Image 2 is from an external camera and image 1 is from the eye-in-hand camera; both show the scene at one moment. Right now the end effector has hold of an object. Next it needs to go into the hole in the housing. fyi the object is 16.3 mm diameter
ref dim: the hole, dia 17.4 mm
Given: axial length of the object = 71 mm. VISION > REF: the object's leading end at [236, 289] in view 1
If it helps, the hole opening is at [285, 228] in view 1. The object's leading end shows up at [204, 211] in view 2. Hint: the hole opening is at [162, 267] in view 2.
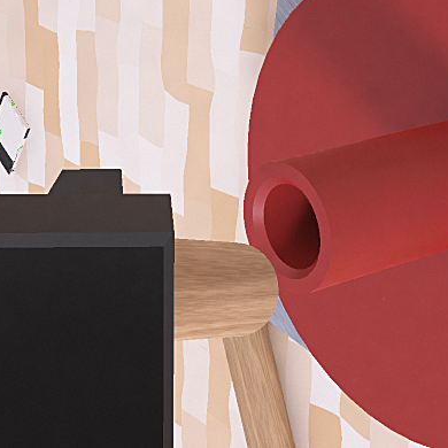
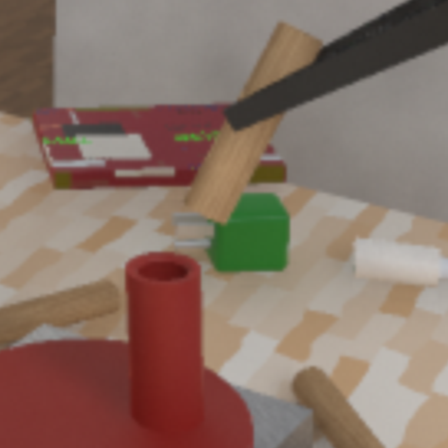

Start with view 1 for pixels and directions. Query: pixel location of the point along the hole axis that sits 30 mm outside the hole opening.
[159, 263]
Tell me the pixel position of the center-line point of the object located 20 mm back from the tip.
[179, 289]
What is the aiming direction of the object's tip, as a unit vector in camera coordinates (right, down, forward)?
[0.54, 0.11, 0.83]
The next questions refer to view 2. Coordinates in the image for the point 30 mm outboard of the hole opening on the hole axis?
[160, 190]
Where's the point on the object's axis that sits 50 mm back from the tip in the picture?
[272, 85]
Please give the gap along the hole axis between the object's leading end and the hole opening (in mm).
24.9 mm
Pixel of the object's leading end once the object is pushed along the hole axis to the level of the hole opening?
[206, 277]
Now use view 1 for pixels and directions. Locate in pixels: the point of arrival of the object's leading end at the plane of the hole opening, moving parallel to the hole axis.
[342, 257]
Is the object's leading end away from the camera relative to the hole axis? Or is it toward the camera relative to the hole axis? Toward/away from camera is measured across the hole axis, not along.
toward
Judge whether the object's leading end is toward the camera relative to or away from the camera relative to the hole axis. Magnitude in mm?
toward, 14.2 mm
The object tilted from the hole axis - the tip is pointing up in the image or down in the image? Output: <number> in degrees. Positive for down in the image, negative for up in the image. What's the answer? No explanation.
8
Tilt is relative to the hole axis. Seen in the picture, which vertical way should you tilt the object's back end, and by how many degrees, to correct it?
Down, 8°
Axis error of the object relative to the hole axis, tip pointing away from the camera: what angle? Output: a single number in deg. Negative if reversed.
30
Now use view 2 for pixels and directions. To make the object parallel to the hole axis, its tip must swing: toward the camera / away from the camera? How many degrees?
away, 12 deg
